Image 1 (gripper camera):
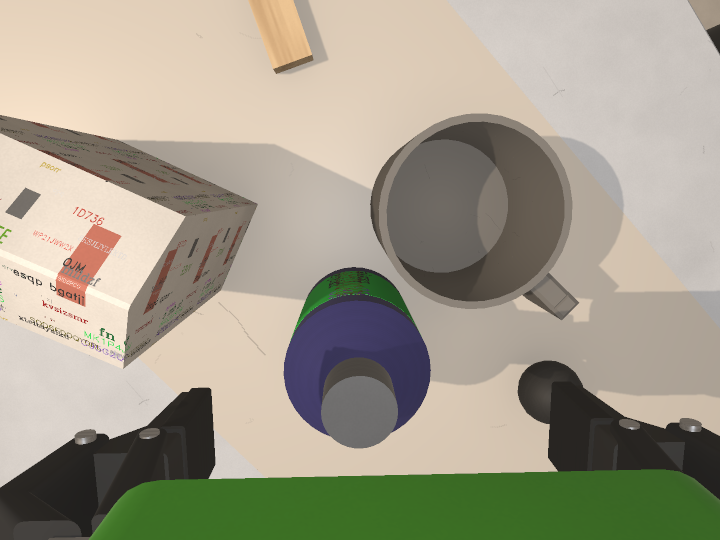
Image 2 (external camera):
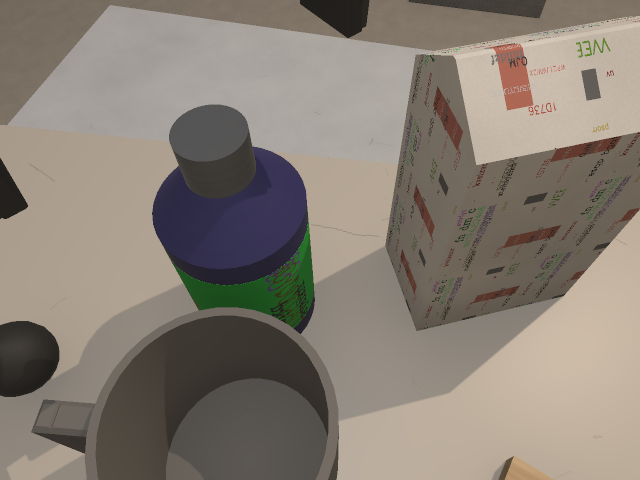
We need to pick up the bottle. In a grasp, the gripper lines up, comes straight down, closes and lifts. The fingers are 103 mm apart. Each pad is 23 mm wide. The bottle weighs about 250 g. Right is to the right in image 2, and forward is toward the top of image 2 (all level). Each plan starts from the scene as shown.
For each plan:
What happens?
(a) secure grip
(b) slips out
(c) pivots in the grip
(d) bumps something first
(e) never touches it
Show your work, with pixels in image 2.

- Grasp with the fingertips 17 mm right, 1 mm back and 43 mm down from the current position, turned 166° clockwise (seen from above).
Open fingertips: (157, 285) and (344, 105)
Their height above the table: 120 mm
Way in: clear.
The fingers overlap it by 15 mm from their tips.
They meet a corner or a slope.
That's too steep for friction to hold.
Answer: b

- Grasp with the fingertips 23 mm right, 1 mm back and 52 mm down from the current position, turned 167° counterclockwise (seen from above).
Open fingertips: (148, 253) and (397, 154)
Their height above the table: 111 mm
Way in: a finger hits the carton at (457, 68).
Answer: d
